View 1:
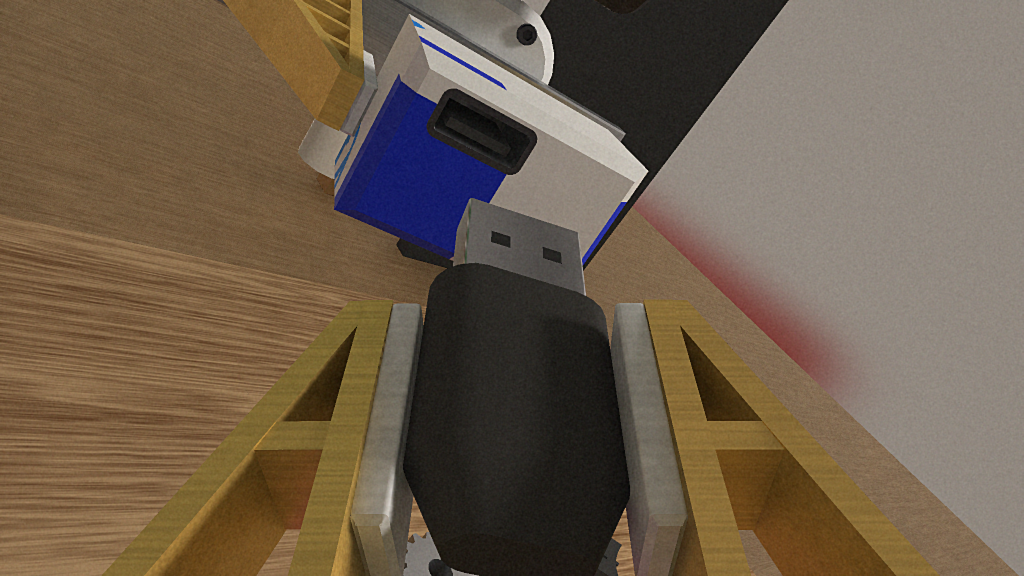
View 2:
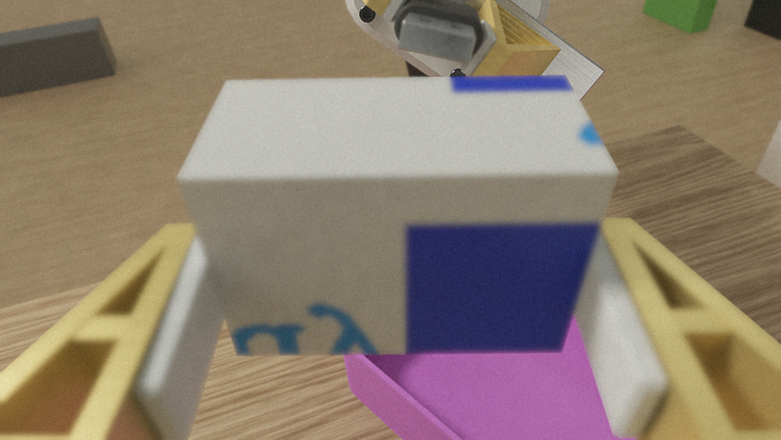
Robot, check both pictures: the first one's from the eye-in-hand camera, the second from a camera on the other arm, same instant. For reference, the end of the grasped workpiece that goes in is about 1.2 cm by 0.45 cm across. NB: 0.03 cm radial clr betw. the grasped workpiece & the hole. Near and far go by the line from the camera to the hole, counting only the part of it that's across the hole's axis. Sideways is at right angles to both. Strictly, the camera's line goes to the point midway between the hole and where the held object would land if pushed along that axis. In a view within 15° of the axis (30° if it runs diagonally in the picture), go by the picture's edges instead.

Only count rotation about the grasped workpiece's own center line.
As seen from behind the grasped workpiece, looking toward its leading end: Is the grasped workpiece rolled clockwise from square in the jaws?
yes
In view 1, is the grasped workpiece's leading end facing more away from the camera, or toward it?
away
